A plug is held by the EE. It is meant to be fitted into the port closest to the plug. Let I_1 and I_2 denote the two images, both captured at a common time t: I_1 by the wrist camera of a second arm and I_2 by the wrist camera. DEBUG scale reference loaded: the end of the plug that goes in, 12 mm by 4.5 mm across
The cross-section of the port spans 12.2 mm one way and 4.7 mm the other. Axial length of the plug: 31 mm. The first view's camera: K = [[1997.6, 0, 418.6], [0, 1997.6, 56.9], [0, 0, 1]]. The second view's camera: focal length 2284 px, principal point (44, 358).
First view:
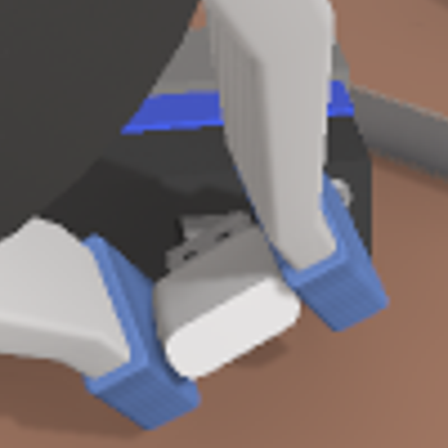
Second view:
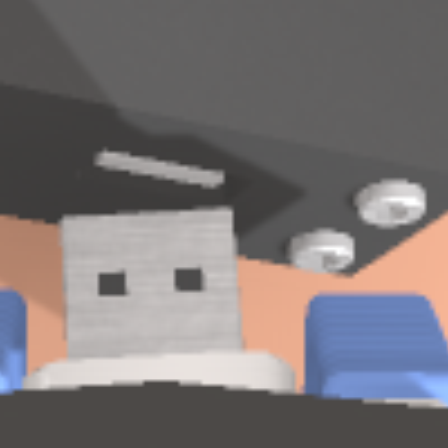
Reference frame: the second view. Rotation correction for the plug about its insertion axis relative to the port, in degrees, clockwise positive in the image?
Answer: +26

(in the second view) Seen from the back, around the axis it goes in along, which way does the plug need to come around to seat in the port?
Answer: Clockwise

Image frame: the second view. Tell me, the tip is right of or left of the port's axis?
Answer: Left

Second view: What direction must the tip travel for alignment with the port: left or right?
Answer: Right

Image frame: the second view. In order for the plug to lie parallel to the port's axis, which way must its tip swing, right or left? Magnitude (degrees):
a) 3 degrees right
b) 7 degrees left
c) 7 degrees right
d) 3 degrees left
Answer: a

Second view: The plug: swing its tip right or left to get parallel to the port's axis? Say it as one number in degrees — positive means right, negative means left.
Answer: 3

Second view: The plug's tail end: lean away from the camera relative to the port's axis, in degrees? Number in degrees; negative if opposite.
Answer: -7

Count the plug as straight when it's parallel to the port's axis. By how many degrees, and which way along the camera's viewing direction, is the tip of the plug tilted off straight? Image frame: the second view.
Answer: 7° away from the camera
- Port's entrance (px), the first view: (219, 229)
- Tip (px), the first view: (211, 244)
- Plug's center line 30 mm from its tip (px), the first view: (232, 326)
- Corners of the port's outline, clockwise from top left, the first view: (175, 218), (262, 210), (263, 240), (176, 248)
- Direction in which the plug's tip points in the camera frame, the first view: [-0.19, -0.25, 0.95]
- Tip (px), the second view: (146, 226)
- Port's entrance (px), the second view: (165, 178)
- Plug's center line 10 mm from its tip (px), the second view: (154, 352)
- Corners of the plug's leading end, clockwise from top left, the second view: (60, 215), (231, 205), (230, 237), (62, 247)
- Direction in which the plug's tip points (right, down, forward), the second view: [-0.04, -0.89, 0.45]
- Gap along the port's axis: 4.0 mm
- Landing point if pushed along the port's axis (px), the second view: (145, 175)
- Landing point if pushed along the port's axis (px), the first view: (208, 231)
